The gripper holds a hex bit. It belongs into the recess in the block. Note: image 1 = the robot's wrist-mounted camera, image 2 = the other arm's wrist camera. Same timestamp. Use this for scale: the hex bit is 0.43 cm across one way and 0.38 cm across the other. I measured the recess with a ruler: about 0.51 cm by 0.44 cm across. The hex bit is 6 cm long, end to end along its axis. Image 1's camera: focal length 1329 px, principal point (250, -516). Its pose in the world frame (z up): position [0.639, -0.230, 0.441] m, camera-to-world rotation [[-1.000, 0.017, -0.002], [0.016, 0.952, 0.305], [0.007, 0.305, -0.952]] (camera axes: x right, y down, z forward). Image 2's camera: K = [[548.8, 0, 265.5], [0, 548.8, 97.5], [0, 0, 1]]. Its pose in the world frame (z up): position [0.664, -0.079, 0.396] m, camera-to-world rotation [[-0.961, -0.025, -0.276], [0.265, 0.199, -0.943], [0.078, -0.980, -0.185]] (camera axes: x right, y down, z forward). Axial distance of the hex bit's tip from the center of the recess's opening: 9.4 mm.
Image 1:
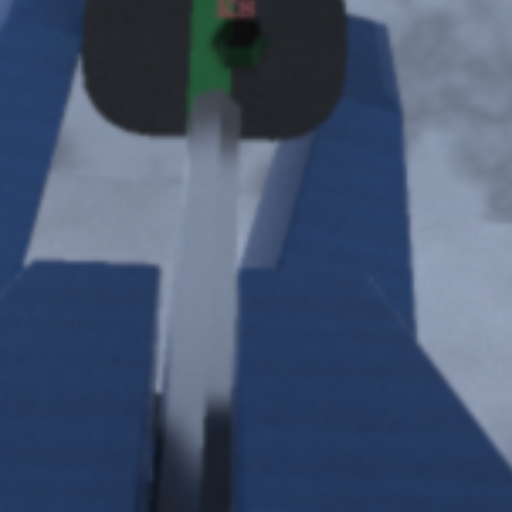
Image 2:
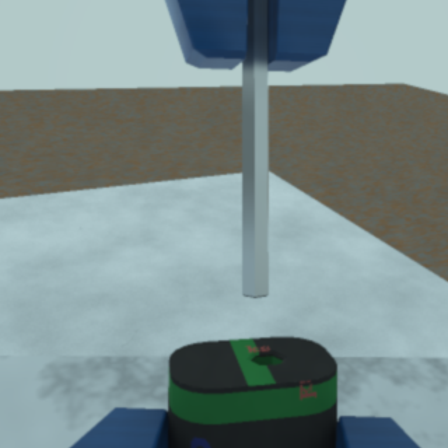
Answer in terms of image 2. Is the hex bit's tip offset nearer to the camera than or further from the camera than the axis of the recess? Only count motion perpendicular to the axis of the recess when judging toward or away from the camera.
nearer
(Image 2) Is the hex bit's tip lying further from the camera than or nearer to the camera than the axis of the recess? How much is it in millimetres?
nearer, 1.6 mm
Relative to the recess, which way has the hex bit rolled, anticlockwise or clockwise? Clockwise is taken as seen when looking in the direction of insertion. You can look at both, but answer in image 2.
anticlockwise
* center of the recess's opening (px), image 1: (240, 45)
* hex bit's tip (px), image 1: (214, 111)
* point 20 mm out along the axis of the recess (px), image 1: (240, 169)
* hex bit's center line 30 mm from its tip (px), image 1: (198, 368)
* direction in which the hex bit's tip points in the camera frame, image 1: [0.01, -0.04, 1.00]
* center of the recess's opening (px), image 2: (267, 357)
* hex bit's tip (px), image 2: (255, 294)
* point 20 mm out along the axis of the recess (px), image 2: (268, 218)
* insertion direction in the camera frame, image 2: [-0.01, 1.00, -0.08]
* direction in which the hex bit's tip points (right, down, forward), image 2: [0.00, 1.00, -0.07]
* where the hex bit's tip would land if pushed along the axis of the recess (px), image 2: (255, 361)
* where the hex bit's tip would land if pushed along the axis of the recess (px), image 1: (216, 57)
